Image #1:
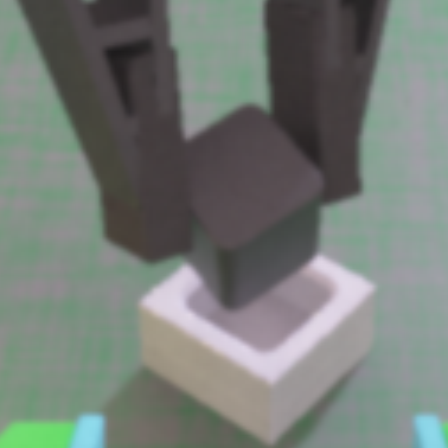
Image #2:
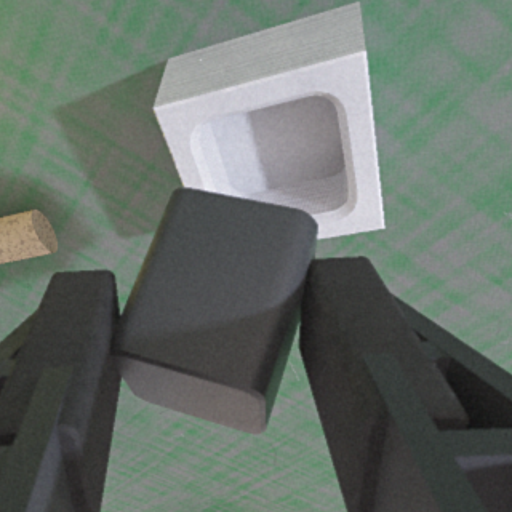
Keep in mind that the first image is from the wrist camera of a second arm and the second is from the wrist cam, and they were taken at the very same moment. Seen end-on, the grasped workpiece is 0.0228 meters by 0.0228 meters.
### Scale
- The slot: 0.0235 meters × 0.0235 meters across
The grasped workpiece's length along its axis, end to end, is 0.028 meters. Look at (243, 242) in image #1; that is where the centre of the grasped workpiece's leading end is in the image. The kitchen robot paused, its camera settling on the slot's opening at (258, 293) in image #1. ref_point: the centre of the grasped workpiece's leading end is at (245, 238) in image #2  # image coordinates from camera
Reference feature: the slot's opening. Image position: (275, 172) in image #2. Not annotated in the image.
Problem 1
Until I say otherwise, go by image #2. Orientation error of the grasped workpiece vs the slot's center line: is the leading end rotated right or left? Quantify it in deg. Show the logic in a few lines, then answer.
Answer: Leading end at (245, 238)
20 mm back along its center line: (206, 348)
If it were straight, that would be at (236, 332)
The difference has a component of 30.5 px left
At about 6.87 px/mm, that's 30.5 / 6.87 = 4.4 mm
Its tail end leans asin(4.4 / 20) = 13° that way, so its leading end points right
Answer: 13 degrees right
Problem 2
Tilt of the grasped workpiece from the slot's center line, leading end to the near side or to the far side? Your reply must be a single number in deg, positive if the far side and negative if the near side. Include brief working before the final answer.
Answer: If it were straight, the grasped workpiece would be seen about 41° from end-on
It's seen about 60° from end-on
Its tail end leans 60 - 41 = 19° to the far side, so its leading end points to the near side
Answer: -19
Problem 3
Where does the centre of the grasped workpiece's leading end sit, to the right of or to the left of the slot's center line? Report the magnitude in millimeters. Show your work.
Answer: Leading end at (245, 238), slot at (275, 172)
Gap along the axis ≈ 16.9 mm
Pushed straight in, it lands at (251, 176)
Its miss has a component of 23.1 px left
Scale that way ≈ 5.67 px/mm
Offset = 23.1 / 5.67 = 4.1 mm
Answer: 4.1 mm left
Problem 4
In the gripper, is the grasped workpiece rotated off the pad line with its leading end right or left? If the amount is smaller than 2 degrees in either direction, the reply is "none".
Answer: Right
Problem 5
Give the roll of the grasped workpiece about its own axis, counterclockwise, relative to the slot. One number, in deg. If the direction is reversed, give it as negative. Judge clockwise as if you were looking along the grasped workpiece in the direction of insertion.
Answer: -15
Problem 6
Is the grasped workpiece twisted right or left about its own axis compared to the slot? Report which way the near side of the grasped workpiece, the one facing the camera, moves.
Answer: Right
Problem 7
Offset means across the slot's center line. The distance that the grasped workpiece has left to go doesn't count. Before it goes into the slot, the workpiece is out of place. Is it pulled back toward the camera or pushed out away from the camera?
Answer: Pushed out
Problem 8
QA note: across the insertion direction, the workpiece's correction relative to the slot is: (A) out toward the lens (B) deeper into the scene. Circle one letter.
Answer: A
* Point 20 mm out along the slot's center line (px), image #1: (258, 219)
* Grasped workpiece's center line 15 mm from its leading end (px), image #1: (241, 206)
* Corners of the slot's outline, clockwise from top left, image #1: (176, 299), (250, 238), (340, 288), (267, 354)
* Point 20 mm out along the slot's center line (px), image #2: (270, 248)
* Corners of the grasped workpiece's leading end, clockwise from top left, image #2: (173, 183), (317, 212), (308, 285), (191, 258)
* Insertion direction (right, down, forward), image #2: [0.14, -0.77, 0.62]
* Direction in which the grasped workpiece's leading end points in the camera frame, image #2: [0.34, -0.89, 0.31]
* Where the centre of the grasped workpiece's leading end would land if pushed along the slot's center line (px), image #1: (244, 304)
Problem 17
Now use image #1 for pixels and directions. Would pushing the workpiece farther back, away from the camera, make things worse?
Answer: No
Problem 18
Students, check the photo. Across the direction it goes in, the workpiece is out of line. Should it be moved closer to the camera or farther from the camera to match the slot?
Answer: Farther
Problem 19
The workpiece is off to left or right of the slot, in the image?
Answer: Left
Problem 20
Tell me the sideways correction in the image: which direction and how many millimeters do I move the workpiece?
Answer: Right, 2.9 mm
